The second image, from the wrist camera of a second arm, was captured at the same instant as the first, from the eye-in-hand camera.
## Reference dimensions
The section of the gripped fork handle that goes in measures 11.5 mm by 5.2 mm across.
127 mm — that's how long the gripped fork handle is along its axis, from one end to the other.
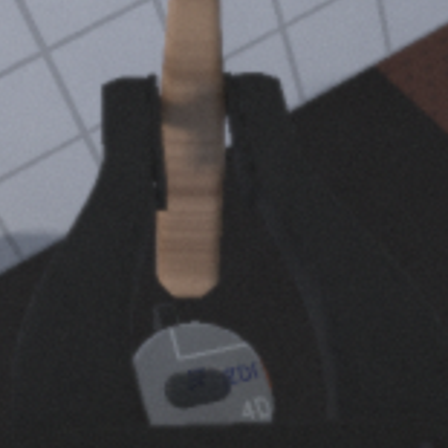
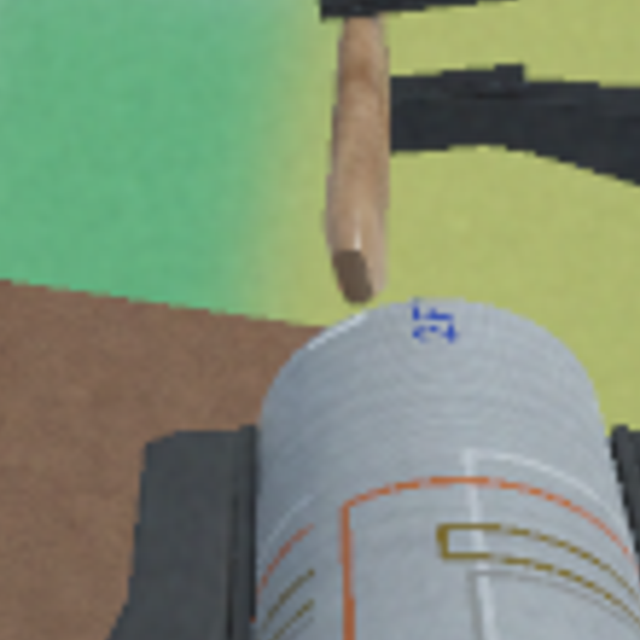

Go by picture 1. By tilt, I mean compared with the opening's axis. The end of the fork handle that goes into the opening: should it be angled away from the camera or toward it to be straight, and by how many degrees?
Toward the camera, 3°

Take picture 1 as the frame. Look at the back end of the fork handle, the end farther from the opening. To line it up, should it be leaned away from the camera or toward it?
Away

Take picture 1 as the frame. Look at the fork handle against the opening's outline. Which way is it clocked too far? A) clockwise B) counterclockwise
A

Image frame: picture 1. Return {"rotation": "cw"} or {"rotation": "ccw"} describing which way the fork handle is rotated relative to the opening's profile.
{"rotation": "cw"}

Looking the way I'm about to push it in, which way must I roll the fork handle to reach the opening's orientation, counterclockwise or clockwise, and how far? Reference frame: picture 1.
Counterclockwise, 12°.

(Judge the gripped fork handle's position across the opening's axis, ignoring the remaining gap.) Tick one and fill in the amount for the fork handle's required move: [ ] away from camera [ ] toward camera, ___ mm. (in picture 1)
Toward camera, 6 mm

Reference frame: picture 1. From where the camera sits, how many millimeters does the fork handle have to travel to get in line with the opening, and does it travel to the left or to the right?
1 mm, to the right

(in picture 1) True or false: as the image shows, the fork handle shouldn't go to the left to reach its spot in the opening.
True

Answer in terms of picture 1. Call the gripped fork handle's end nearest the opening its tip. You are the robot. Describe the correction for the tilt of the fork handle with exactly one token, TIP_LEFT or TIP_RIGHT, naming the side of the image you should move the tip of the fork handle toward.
TIP_RIGHT

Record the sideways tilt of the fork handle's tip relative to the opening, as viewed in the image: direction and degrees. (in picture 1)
Left, 3°
